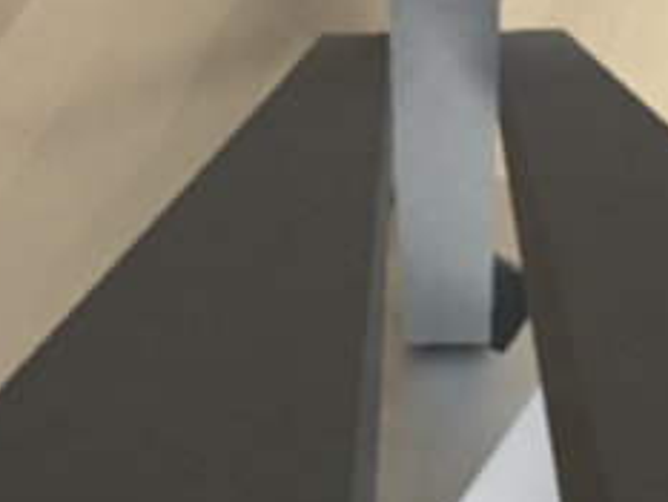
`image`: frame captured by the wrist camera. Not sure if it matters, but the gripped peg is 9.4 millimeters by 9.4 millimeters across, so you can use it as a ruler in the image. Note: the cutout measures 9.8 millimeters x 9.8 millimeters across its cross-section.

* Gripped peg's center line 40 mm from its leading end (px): (444, 67)
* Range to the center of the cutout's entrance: 16.1 cm
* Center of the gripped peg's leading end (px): (445, 304)
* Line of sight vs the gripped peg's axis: 32 deg

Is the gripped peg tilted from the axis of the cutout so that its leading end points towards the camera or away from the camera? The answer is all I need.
Away

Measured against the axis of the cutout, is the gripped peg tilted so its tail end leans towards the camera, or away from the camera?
Towards
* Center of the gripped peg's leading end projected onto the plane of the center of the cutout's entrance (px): (446, 314)

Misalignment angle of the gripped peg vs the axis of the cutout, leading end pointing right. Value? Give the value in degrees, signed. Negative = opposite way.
-3
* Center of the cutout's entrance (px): (489, 296)

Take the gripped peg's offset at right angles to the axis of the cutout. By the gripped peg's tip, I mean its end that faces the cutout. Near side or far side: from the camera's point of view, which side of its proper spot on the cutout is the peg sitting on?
Near side

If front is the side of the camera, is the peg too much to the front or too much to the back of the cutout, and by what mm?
Too much to the front, 1.7 mm.
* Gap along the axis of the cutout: 1.8 mm
